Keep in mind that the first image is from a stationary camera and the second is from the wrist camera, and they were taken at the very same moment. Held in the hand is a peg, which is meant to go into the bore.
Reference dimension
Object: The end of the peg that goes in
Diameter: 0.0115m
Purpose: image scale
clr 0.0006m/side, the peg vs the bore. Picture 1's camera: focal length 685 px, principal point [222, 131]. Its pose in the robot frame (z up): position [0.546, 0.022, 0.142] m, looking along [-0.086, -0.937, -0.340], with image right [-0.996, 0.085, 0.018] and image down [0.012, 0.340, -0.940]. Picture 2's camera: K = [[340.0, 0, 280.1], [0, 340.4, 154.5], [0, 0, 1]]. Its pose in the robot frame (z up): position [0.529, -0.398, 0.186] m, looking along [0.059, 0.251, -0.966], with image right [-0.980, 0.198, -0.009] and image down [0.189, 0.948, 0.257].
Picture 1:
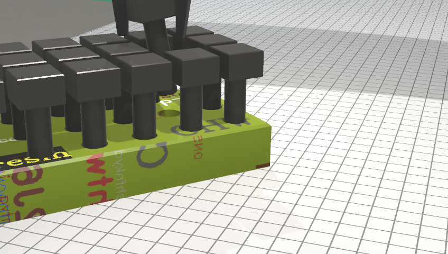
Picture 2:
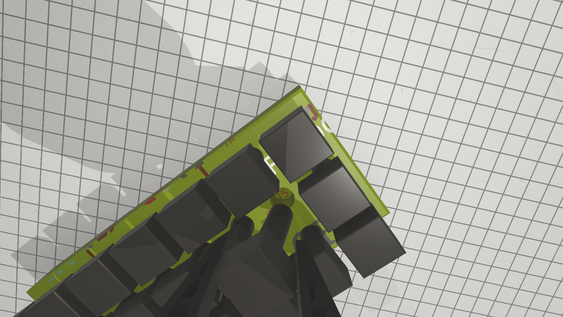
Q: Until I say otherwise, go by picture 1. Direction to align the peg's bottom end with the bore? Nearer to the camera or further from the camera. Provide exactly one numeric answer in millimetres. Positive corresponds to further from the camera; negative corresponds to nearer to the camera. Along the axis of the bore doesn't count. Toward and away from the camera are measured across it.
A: 2.8
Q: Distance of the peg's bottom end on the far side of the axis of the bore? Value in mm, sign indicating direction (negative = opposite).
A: -2.8
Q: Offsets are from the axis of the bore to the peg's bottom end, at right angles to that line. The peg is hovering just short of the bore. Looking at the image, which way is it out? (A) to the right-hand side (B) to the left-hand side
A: B
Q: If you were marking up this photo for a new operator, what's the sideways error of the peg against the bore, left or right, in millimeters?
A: Left, 1.0 mm
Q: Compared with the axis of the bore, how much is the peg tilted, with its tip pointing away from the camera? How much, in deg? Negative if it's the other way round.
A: -1
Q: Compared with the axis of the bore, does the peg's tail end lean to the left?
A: yes
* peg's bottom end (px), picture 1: [167, 93]
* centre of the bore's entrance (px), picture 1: [169, 113]
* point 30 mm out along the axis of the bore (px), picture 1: [168, 59]
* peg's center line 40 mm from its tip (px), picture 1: [153, 19]
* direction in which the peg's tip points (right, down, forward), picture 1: [0.15, 0.93, 0.32]
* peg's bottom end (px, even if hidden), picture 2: [281, 214]
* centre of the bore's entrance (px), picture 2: [282, 199]
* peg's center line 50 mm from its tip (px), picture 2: [255, 277]
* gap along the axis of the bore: 12.3 mm
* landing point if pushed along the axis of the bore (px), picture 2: [281, 204]
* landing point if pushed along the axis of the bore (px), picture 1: [167, 114]
